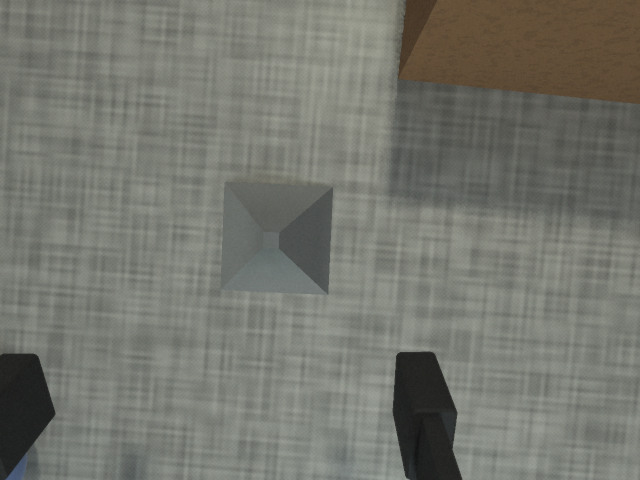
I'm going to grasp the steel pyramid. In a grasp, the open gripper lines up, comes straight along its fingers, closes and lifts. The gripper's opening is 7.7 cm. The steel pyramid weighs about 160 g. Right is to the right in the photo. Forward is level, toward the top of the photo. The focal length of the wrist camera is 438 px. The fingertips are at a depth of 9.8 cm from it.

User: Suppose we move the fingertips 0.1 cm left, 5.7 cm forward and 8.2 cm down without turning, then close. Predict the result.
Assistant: The fingers miss it, and close on air.

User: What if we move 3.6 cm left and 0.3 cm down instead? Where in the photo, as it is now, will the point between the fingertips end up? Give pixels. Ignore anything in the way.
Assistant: [68, 379]

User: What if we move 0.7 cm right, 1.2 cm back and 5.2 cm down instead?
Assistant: [275, 363]
